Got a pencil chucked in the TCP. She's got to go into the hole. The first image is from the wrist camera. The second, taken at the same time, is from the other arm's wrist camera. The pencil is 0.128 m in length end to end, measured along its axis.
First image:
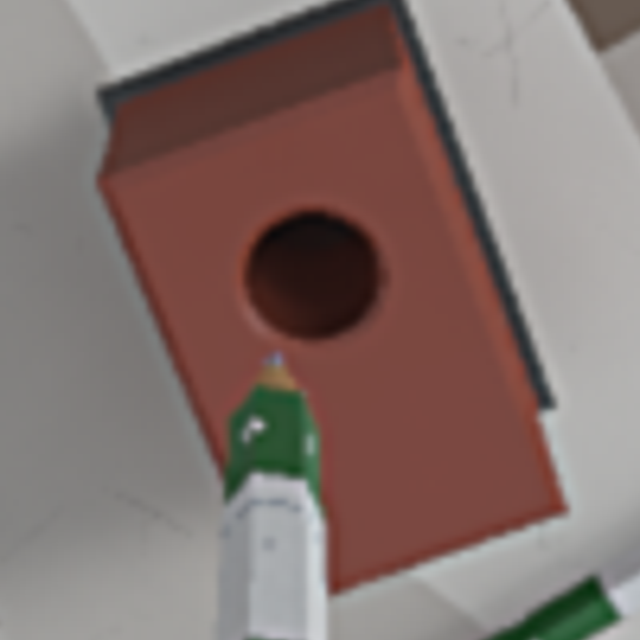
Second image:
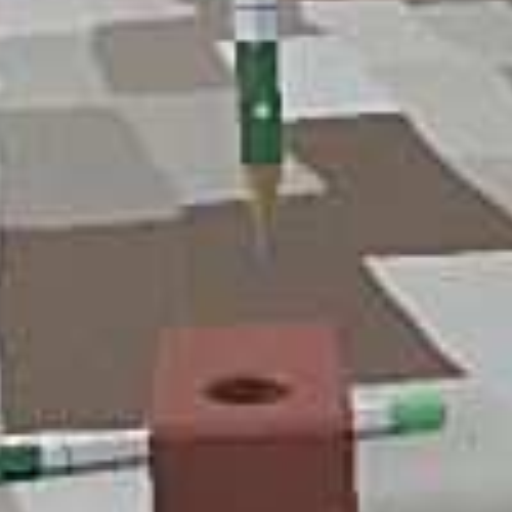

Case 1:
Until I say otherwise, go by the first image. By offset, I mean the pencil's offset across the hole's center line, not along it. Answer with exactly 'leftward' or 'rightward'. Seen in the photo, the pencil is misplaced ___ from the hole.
leftward
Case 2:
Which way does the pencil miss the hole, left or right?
left
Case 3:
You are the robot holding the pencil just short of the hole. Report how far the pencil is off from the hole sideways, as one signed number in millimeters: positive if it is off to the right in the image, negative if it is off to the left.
-4.0 mm
